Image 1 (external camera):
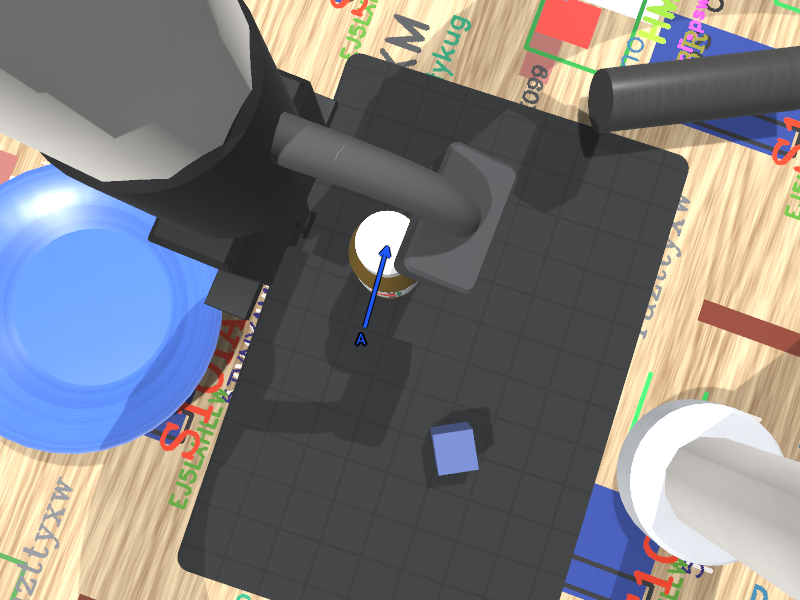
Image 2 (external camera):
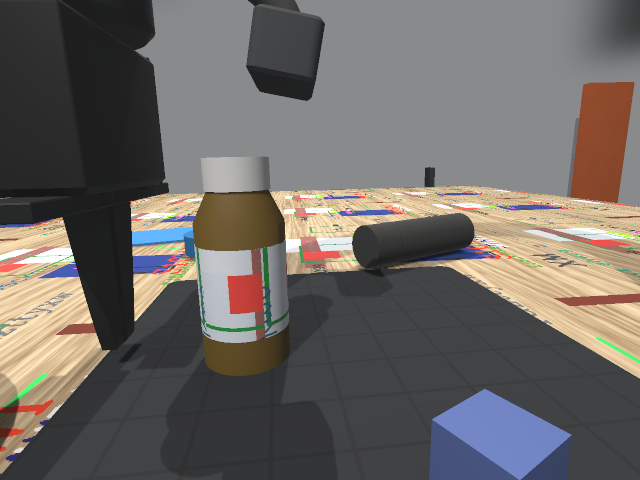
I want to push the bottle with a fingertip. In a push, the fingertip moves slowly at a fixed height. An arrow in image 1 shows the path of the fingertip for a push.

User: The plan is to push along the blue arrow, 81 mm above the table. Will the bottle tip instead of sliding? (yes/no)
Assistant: yes
